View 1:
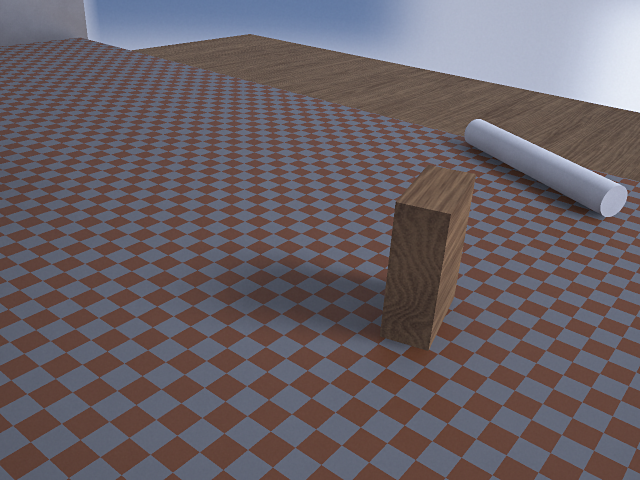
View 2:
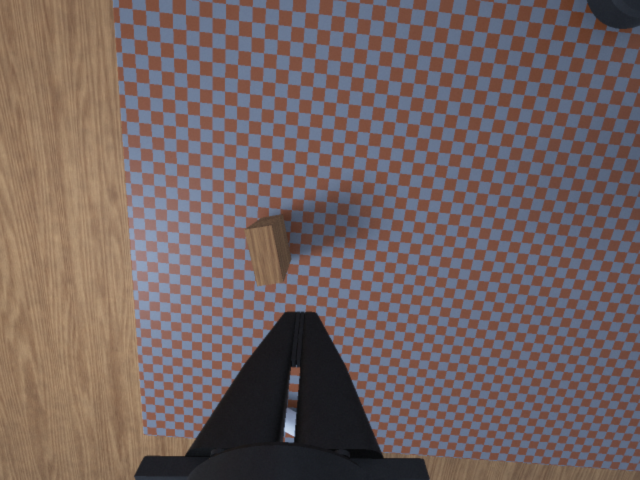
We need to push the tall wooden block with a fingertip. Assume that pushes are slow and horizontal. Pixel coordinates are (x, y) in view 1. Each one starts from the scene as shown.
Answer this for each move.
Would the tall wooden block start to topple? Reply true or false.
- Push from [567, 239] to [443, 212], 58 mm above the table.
true
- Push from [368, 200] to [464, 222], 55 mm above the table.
true
